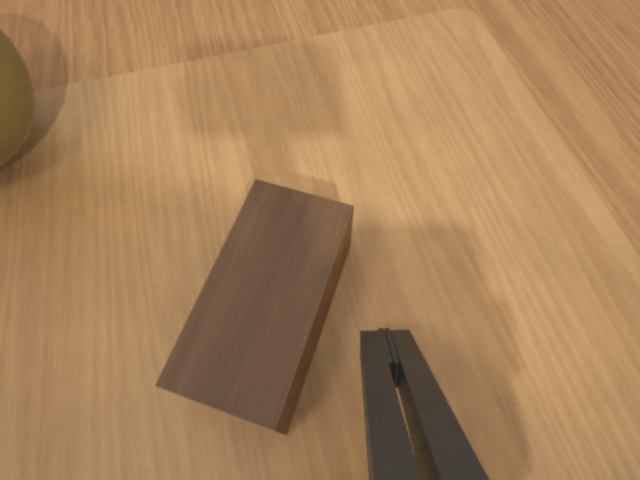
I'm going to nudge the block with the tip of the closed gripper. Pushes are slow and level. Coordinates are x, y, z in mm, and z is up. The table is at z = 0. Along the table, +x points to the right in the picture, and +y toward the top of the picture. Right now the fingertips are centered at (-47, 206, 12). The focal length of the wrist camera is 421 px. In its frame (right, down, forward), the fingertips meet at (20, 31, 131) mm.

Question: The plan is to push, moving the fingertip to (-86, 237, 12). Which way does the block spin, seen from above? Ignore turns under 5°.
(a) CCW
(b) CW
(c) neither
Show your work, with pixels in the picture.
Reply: The push goes from (383, 339) to (264, 250).
In the picture, it goes mostly left.
The center of mass is at (270, 303). Projected to the push's height, it's at (272, 307).
The push's line passes above the center of mass.
Pushing left, above the center of mass, turns it counterclockwise.
Answer: a
